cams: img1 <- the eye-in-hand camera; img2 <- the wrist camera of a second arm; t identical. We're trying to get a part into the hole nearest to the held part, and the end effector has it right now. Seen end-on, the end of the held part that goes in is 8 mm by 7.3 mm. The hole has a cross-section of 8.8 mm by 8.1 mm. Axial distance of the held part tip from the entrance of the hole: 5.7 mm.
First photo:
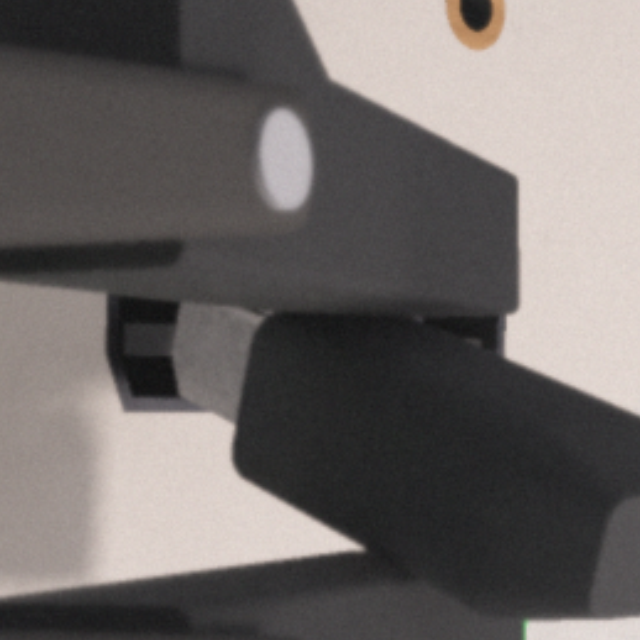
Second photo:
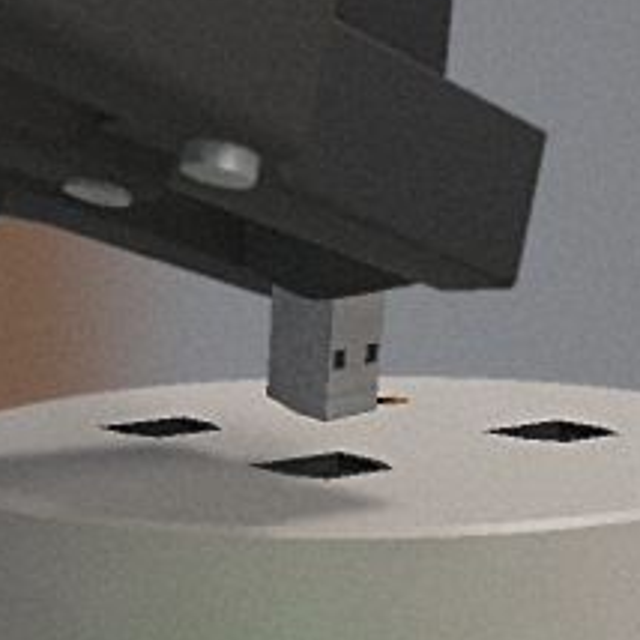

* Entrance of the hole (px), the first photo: (170, 340)
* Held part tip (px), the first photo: (223, 344)
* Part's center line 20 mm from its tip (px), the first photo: (402, 432)
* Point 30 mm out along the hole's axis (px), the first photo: (480, 363)
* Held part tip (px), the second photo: (326, 403)
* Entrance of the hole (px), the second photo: (326, 466)
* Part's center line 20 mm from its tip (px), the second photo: (341, 185)
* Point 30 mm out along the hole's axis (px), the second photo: (323, 128)
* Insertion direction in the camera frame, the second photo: [0.02, 0.99, 0.16]
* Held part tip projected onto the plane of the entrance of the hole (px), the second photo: (326, 466)
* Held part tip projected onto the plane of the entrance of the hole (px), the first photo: (170, 340)

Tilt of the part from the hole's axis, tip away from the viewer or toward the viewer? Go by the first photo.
Away

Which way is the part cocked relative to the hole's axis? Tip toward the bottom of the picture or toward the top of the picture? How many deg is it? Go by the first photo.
Up, 13°

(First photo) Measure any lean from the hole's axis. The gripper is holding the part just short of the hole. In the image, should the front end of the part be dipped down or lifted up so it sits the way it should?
down

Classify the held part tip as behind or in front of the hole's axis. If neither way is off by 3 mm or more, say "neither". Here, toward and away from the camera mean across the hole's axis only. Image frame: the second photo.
neither
